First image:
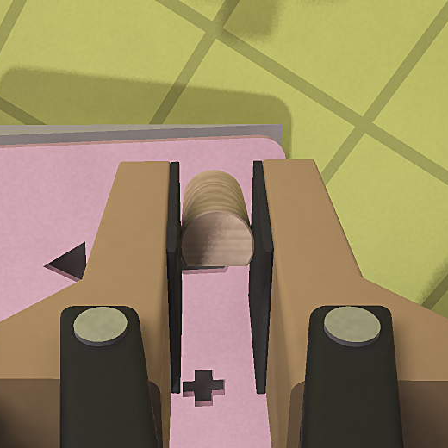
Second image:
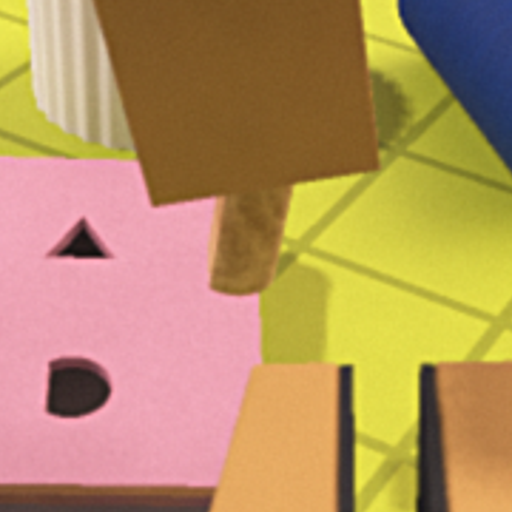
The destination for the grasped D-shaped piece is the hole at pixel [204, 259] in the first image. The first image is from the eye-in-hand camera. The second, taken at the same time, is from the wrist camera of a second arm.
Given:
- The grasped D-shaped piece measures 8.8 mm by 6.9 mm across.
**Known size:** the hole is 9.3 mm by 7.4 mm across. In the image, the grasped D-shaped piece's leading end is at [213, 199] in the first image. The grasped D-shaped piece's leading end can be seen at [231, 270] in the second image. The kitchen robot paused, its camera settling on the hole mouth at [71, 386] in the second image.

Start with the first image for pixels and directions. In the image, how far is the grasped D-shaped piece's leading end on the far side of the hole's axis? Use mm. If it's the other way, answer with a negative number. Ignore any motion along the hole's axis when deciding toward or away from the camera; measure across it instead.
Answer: -17
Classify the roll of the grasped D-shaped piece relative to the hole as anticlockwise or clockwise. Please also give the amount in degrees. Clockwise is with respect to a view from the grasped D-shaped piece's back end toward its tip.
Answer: 0 deg
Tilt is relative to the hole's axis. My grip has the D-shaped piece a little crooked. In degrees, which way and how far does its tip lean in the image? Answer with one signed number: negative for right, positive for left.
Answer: -4°
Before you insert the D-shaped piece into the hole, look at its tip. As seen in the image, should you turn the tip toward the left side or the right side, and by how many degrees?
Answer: The left side, 4 degrees
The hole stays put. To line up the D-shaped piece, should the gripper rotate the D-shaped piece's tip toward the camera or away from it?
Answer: Rotate the tip 8° toward the camera.
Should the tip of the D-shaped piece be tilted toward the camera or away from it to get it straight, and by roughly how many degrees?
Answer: Toward the camera, 8°
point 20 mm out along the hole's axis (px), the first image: [220, 311]
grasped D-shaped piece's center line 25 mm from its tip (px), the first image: [216, 246]
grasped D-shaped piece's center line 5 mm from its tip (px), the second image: [239, 231]
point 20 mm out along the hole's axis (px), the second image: [60, 255]
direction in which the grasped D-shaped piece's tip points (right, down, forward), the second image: [-0.17, 0.67, 0.72]
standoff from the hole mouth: 18 mm
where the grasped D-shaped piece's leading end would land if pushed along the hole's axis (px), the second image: [225, 383]
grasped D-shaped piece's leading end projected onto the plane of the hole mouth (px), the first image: [199, 164]
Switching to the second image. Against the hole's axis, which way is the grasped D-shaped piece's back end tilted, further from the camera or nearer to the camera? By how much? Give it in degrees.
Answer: further, 6 deg
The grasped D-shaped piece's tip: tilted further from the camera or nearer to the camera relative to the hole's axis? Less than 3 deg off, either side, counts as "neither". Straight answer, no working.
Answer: nearer
